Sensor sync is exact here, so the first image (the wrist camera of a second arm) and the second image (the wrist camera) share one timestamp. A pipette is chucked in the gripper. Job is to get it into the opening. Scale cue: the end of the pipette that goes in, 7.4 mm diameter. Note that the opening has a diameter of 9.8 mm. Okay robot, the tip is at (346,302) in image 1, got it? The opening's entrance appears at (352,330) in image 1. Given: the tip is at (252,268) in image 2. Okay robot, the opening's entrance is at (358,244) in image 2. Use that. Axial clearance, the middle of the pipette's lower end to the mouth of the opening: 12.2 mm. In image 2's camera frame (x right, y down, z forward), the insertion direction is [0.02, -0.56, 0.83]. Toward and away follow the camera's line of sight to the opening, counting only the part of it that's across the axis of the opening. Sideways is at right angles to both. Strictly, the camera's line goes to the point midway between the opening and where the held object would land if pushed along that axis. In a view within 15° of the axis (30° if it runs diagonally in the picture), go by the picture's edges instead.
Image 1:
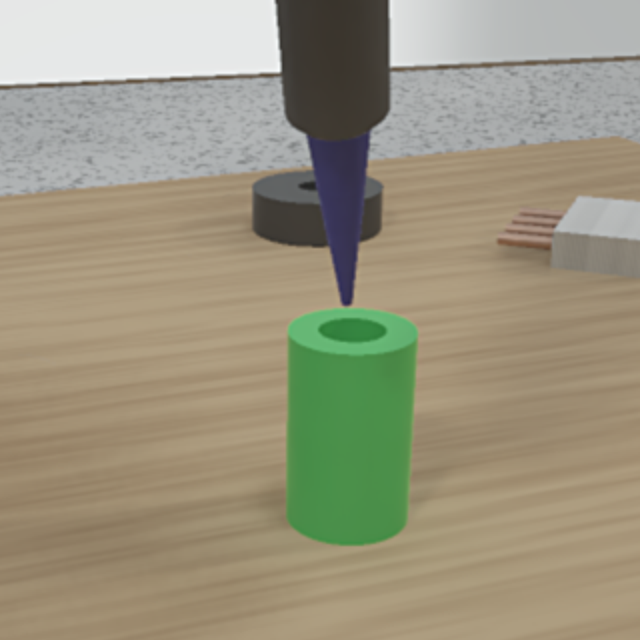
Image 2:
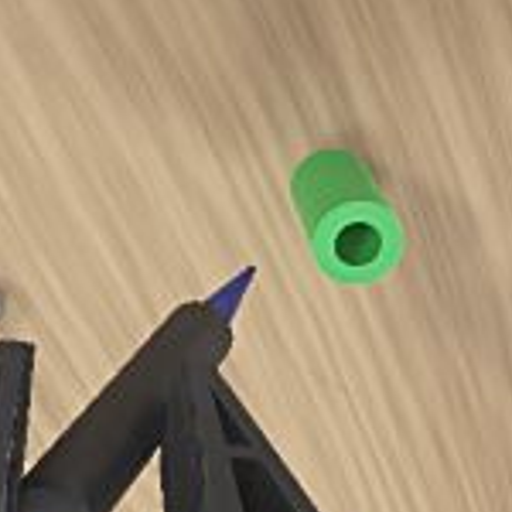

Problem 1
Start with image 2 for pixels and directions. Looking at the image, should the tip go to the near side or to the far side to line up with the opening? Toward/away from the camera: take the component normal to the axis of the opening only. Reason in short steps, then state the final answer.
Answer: Image 2: tip at (252,268), opening at (358,244)
Image 1: tip at (346,302), opening at (352,330)
Let g be the gap along the axis, d the offset away from image 2's camera, and s the offset to the right in image 2
s ≈ -20.6 mm
In image 2 it looks -4.2 mm out along the axis: 0.47 g + 0.88 d + 0.1 s = -4.2
In image 1 it looks 3.3 mm out along the axis: 0.93 g + 0.13 d + 0.33 s = 3.3
Solving: g = 12.1 mm, d = -8.9 mm
Answer: far side

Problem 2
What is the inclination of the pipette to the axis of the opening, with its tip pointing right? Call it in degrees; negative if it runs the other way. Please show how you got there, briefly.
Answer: Tip at (252,268)
50 mm back along its center line: (147,398)
If it were straight, that would be at (290,429)
The difference has a component of 123.9 px left
At about 7.03 px/mm, that's 123.9 / 7.03 = 17.6 mm
Its rear end leans asin(17.6 / 50) = 21° that way, so its tip points right
Answer: +21

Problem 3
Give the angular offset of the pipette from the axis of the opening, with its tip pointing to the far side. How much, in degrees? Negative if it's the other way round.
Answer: +12
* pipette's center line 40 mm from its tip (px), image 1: (332,3)
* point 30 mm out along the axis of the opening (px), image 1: (359,116)
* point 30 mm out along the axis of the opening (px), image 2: (393,320)
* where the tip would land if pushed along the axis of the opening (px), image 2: (245,240)
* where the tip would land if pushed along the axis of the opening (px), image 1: (344,394)
